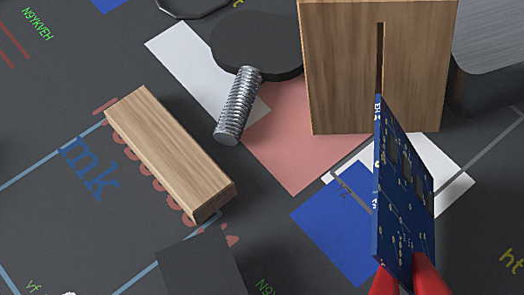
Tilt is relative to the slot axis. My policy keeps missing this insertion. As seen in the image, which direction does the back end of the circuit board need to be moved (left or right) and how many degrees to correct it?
Right, 3 degrees
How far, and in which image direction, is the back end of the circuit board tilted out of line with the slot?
3° to the left
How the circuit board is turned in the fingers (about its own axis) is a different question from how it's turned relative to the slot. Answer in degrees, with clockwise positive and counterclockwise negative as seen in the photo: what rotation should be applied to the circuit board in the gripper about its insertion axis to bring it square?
+19°
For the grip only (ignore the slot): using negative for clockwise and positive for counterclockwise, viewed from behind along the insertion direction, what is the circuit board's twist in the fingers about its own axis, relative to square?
19°
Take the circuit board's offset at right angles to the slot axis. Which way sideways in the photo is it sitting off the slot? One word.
right
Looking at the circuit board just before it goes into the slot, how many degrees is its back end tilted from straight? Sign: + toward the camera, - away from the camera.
-2°
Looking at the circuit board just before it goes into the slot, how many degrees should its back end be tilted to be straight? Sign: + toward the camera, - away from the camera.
+2°
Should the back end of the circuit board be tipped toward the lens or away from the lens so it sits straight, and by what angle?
Toward the lens, 2°
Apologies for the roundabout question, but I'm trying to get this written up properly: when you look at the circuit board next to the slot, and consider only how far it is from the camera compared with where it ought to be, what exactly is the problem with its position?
It's too far from the camera
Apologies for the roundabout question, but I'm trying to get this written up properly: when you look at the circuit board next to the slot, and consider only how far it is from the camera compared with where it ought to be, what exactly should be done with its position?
Move it closer to the camera
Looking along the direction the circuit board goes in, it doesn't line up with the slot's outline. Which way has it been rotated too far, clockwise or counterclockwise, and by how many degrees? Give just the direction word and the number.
counterclockwise 19
